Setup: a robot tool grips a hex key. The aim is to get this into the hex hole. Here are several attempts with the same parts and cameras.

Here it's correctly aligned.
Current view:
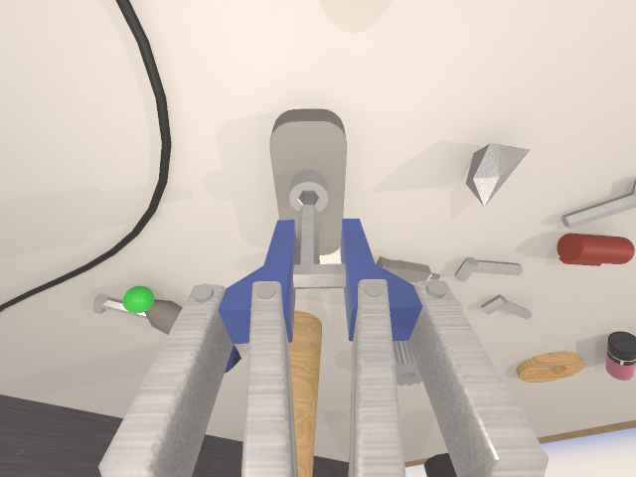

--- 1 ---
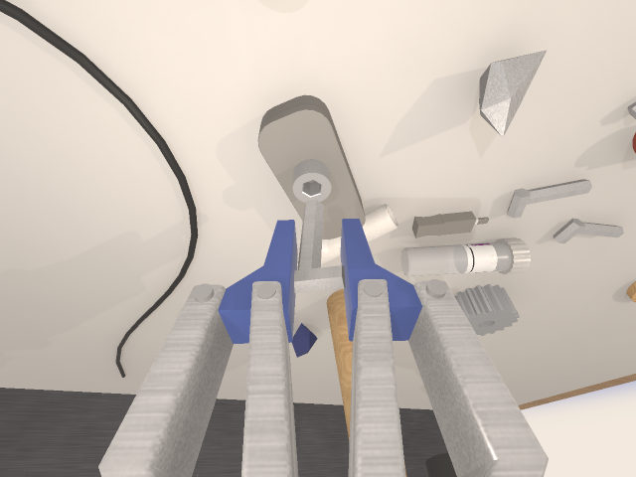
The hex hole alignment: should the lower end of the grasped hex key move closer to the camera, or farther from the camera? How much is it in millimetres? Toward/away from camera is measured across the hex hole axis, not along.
2 mm farther

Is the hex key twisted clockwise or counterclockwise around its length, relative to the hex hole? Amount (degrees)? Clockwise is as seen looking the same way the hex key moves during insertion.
6° clockwise

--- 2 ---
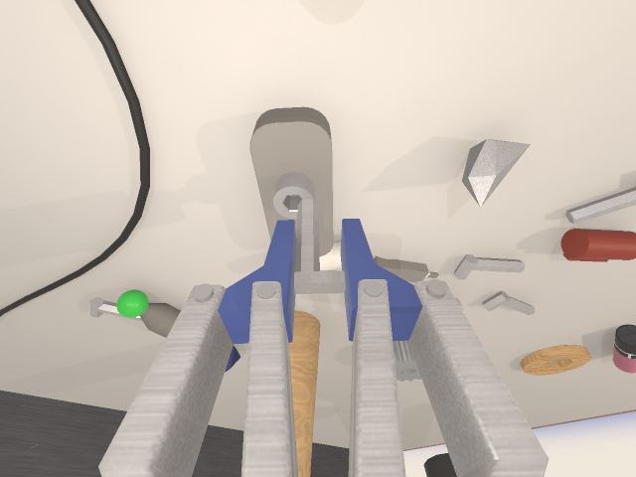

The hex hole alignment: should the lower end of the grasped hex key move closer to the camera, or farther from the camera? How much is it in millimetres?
2 mm farther

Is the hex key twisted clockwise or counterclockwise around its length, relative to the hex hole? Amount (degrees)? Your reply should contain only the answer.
2° clockwise

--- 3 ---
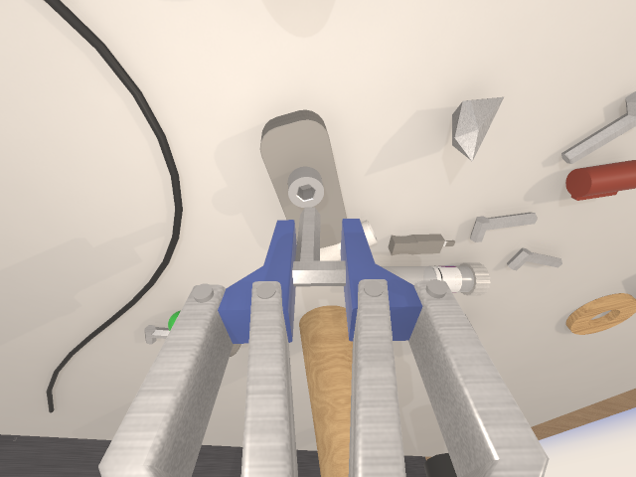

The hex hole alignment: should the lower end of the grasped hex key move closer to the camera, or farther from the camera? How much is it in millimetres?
2 mm farther

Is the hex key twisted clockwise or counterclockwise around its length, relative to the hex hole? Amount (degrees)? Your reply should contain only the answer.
13° clockwise

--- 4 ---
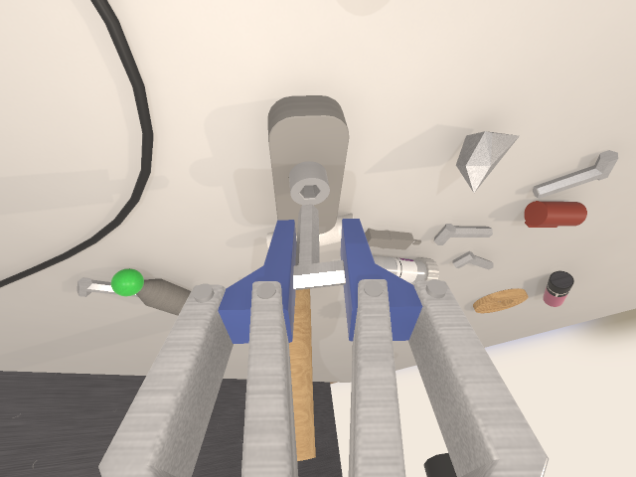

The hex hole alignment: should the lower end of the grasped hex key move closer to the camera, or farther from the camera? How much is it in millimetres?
0 mm

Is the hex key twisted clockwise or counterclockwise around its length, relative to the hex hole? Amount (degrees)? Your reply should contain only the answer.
11° counterclockwise

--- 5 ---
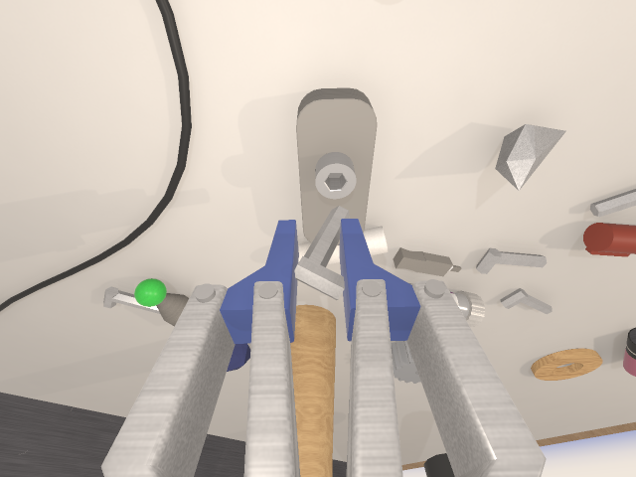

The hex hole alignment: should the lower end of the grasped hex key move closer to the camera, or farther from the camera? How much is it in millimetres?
8 mm closer

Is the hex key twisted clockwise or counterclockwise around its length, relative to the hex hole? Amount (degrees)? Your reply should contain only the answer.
18° clockwise

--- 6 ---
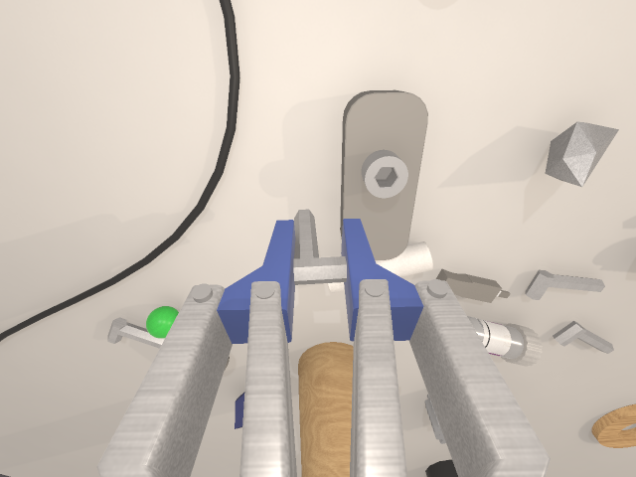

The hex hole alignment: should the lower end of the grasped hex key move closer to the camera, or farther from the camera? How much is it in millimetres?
7 mm closer

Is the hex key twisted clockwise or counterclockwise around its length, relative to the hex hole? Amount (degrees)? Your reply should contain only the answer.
0°
